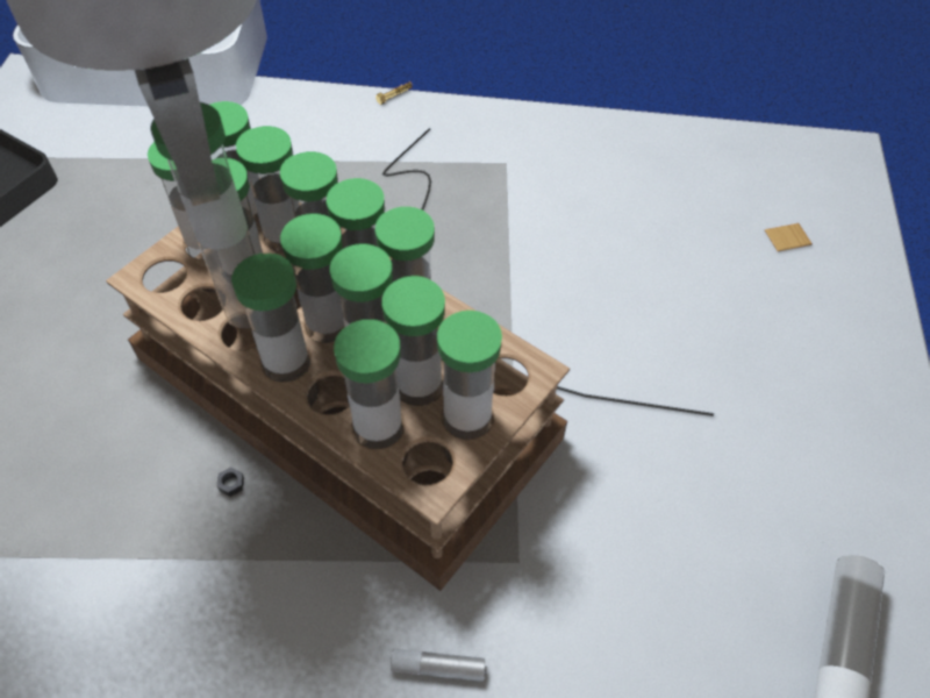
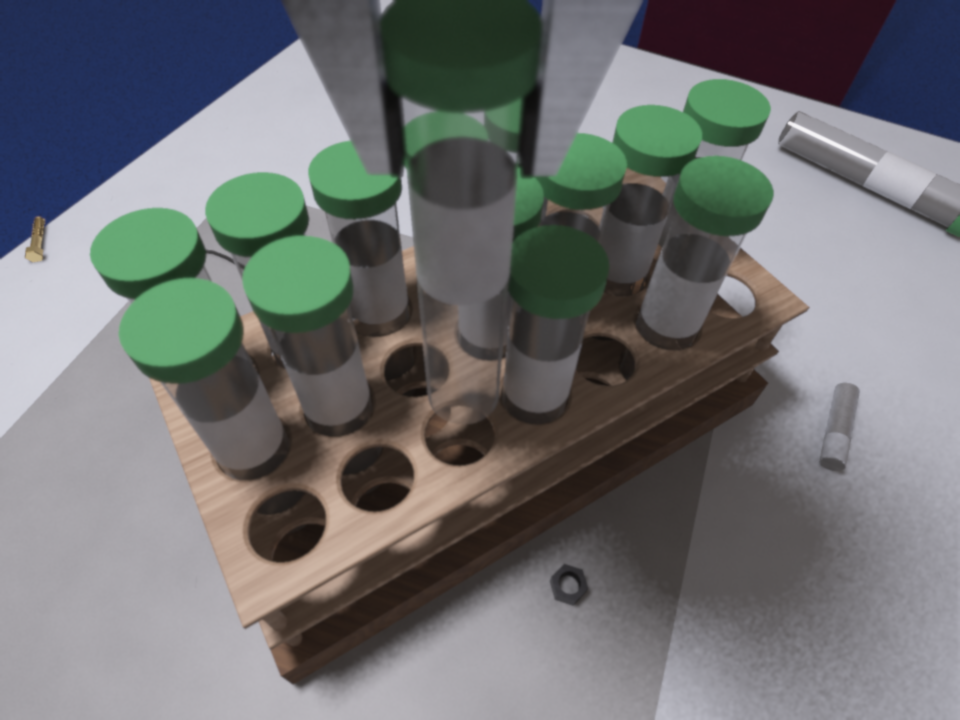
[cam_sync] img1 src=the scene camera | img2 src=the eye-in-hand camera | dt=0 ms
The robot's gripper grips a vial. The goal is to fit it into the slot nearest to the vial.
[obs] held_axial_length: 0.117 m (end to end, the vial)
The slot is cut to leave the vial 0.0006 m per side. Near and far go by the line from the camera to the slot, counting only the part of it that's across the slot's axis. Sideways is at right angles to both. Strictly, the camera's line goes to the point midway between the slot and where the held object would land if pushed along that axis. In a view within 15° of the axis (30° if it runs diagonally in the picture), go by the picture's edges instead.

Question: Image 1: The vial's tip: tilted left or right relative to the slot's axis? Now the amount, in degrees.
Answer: Right, 1 degree
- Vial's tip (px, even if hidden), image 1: [248, 311]
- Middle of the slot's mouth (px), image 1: [243, 330]
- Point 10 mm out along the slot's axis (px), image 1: [239, 318]
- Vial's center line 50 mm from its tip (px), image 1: [225, 242]
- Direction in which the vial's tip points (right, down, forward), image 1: [0.00, 0.58, 0.82]
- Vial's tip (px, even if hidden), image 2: [463, 394]
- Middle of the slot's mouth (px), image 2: [459, 432]
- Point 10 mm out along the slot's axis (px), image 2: [459, 417]
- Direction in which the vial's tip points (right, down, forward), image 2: [-0.02, 0.56, 0.83]
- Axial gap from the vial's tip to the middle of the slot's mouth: 15 mm
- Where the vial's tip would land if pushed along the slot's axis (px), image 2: [463, 418]
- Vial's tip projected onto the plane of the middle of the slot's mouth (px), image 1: [254, 329]

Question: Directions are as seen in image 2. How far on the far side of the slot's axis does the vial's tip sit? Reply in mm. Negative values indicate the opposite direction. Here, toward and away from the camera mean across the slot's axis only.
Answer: 5

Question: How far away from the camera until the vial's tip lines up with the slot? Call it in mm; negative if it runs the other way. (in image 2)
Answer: -5
